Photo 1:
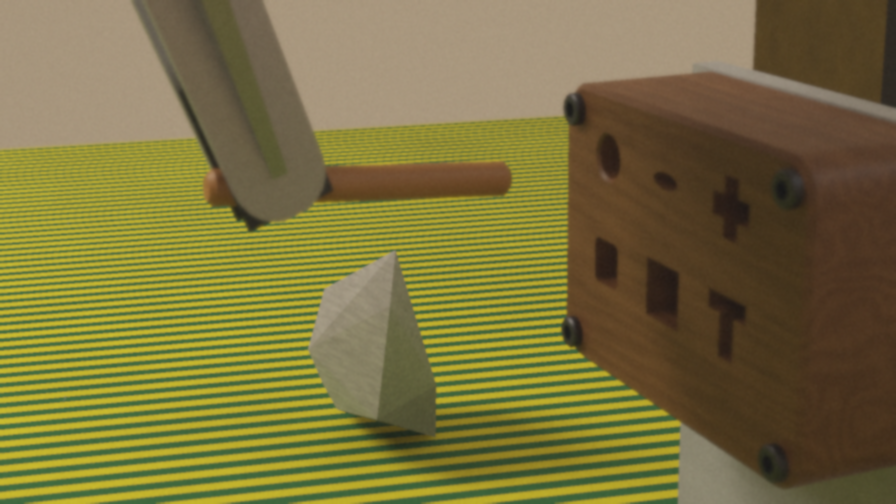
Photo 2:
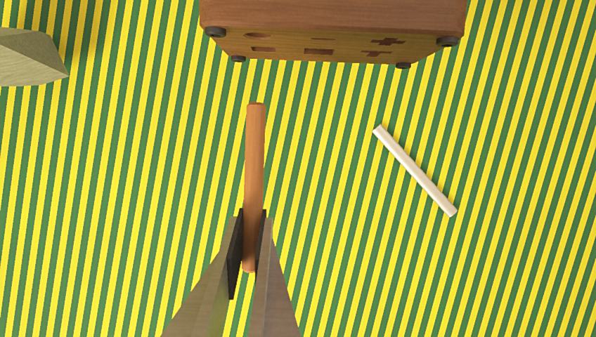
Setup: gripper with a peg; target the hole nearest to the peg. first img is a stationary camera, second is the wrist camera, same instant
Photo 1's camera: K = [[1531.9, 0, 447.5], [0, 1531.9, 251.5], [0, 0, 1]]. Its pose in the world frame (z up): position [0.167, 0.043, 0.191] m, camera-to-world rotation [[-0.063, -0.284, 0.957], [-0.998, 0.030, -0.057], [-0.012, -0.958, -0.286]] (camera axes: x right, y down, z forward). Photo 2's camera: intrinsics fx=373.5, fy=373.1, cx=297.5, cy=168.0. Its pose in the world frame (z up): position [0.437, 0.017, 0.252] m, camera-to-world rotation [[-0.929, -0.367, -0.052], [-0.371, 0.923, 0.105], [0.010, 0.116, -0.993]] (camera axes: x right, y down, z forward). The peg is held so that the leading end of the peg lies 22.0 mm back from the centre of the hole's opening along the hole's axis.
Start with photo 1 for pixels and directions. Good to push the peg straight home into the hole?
No. Swing the peg's back end 4.3° down in the image, pivoting on its tip. Shift the peg 1.8 mm up in the image and 0.7 mm towards the camera. Then slide it straight in.

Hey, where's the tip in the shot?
[507, 178]

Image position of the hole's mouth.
[608, 157]

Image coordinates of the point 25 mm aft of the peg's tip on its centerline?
[385, 182]

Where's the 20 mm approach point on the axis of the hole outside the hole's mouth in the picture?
[516, 168]

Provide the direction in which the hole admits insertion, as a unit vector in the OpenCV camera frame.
[0.92, -0.12, 0.37]

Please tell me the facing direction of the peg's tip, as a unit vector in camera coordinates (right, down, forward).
[0.92, -0.05, 0.40]

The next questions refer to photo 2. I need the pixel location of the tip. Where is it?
[256, 102]

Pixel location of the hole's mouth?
[258, 36]

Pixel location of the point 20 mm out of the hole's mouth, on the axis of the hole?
[256, 96]

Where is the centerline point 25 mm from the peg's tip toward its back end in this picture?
[254, 174]

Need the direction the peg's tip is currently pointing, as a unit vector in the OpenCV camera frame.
[0.04, -1.00, -0.04]

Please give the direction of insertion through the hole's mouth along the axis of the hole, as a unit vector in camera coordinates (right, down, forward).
[0.04, -0.99, -0.12]

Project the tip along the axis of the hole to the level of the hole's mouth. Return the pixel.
[258, 37]

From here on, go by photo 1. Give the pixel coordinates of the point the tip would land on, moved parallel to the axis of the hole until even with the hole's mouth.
[607, 166]

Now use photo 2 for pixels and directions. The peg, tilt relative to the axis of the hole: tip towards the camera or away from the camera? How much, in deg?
4.4° away

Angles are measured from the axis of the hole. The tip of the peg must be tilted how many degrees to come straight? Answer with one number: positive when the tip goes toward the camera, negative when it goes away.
+4.4°
